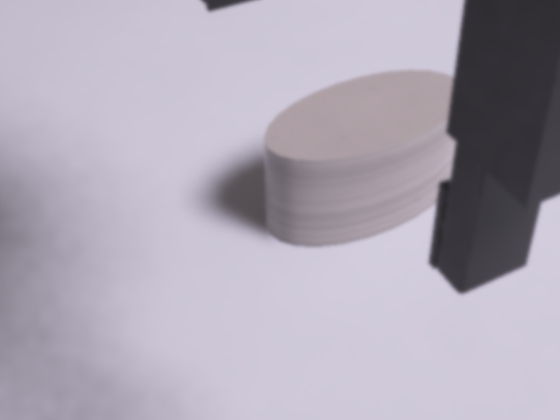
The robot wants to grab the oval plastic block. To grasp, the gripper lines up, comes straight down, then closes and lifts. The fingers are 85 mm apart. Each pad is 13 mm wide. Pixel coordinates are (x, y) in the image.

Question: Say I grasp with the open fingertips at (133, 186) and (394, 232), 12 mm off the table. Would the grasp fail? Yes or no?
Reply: Yes
